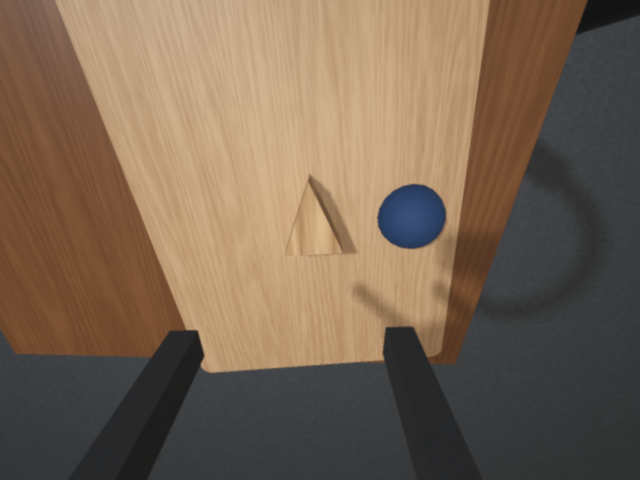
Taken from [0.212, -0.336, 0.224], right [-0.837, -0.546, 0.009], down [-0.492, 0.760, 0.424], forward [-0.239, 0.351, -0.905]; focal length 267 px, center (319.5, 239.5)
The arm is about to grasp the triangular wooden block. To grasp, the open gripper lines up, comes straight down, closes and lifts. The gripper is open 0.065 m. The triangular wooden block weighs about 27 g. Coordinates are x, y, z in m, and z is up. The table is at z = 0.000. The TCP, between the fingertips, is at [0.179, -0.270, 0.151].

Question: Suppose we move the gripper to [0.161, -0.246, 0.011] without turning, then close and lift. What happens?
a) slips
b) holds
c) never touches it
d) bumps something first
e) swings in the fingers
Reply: b
